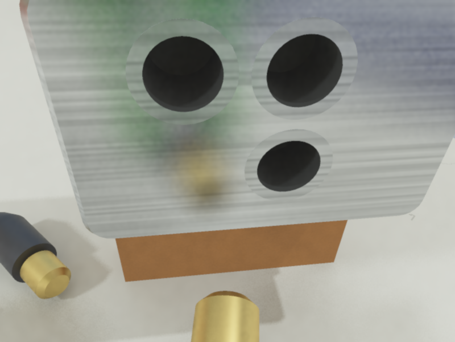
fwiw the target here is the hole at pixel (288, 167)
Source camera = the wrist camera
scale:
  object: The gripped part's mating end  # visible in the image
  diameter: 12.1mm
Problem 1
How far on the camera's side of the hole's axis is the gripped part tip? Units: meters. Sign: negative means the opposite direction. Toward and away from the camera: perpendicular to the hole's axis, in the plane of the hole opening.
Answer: -0.0162
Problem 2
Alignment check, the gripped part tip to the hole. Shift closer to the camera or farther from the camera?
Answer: Closer
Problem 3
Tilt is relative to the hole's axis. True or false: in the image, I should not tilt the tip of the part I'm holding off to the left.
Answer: False
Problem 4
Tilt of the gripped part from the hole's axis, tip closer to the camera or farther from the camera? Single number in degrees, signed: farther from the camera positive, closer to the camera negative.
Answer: -4
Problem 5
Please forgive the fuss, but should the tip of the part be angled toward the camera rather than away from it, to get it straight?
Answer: No
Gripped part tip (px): (227, 301)
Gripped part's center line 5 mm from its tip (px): (226, 327)
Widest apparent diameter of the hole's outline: 66 px
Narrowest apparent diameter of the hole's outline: 48 px
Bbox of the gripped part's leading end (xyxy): [206, 290, 249, 311]
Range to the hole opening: 7.4 cm
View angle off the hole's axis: 42 deg
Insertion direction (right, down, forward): [-0.13, -0.63, 0.77]
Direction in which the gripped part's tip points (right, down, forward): [0.07, -0.71, 0.70]
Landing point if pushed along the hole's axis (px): (219, 242)
